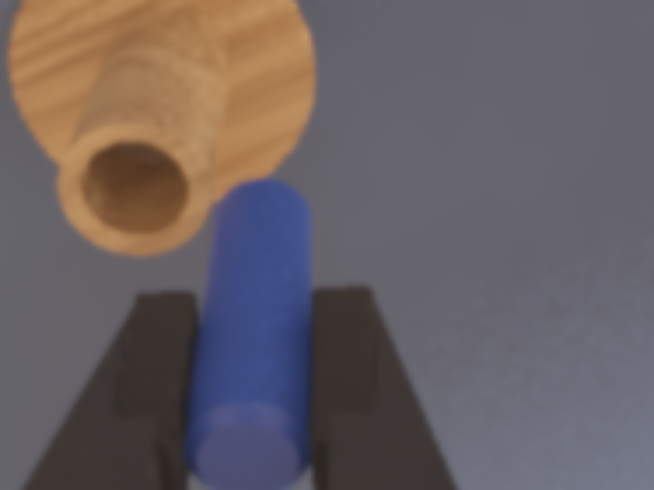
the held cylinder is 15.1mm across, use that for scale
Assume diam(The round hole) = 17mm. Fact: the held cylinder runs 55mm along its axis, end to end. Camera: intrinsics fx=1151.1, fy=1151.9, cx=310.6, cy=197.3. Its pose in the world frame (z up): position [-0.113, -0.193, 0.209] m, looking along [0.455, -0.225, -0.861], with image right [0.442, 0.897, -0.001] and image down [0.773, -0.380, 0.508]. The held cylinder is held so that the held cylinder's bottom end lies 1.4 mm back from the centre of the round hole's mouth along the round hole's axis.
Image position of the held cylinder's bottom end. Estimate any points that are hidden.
(263, 215)
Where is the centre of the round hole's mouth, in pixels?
(134, 191)
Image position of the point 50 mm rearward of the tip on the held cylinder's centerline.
(249, 433)
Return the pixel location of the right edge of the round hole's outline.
(188, 200)
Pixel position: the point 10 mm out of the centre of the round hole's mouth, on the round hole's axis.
(125, 225)
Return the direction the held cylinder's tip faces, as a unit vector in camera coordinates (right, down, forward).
[0.00, -0.51, 0.86]
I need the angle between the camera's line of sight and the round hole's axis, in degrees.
31°
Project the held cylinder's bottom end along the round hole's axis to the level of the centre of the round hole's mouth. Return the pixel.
(263, 210)
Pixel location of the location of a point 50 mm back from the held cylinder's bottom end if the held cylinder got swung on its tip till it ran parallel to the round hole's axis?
(248, 433)
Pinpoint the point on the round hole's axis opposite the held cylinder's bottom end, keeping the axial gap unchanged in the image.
(133, 196)
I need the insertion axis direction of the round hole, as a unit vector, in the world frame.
[0.00, 0.00, -1.00]
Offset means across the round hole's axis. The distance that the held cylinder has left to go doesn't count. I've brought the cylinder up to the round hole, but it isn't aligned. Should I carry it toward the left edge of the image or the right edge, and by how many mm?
The left edge, 20.4 mm
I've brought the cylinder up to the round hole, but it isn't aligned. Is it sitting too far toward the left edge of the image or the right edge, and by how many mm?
The right edge, 20.4 mm
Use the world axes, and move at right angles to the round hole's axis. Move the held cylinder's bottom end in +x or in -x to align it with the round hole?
-x
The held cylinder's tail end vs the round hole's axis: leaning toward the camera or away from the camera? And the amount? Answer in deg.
0°
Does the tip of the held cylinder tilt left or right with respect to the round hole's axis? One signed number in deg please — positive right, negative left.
0
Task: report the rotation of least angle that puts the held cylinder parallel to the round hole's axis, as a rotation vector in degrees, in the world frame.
[0, 0, 0]
